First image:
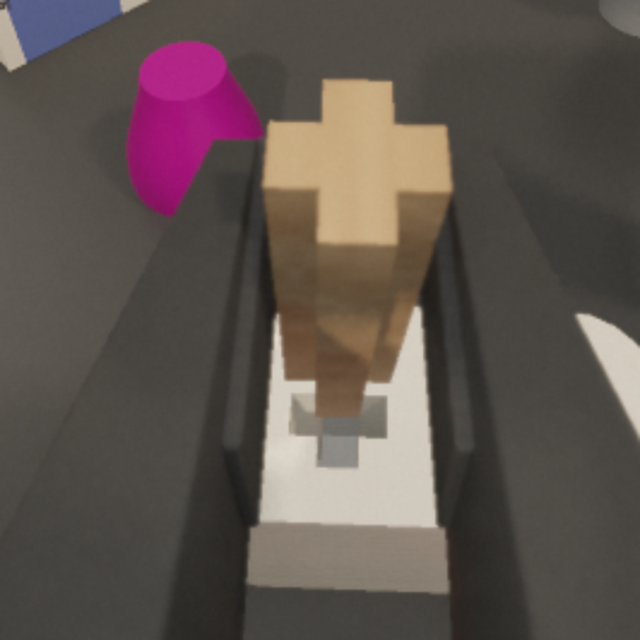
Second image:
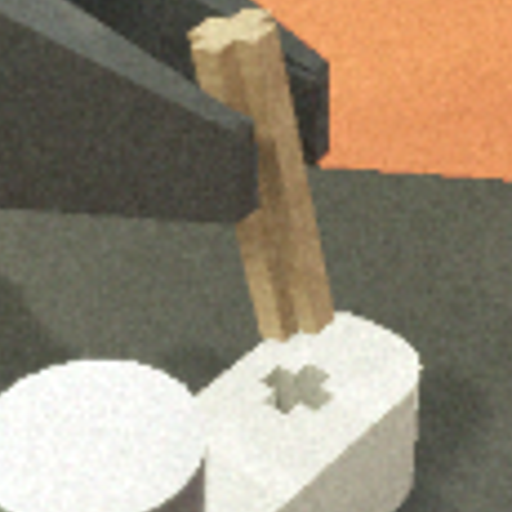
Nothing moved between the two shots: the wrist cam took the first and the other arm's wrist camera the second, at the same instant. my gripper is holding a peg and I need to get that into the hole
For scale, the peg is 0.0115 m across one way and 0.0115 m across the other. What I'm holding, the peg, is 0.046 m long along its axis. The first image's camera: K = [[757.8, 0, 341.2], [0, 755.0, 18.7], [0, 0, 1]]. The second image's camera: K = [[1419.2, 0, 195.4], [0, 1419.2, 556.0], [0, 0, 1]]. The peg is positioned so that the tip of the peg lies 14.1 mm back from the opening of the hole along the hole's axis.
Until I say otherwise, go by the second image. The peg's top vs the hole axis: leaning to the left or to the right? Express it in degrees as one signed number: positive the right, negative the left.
-10

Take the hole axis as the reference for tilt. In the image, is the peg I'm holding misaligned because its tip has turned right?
Yes

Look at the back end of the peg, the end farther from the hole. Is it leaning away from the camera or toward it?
Away

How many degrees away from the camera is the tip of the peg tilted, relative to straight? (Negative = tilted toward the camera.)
-6°

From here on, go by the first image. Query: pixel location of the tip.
[338, 359]

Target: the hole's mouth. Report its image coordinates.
[338, 415]

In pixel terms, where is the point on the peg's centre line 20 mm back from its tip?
[344, 297]

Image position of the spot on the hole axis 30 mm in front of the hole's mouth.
[338, 282]

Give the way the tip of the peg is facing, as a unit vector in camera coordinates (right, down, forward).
[-0.03, 0.63, 0.78]

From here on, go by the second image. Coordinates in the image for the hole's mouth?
[297, 388]

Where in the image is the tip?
[296, 319]

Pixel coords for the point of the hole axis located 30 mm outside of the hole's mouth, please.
[294, 233]

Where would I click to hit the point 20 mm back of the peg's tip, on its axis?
[270, 204]

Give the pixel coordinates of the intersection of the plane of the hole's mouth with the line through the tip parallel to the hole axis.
[297, 388]

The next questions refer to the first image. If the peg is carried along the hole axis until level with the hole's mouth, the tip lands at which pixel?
[338, 414]

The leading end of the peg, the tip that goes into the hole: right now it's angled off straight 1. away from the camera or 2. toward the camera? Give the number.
1

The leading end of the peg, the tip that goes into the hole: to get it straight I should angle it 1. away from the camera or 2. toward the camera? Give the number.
2
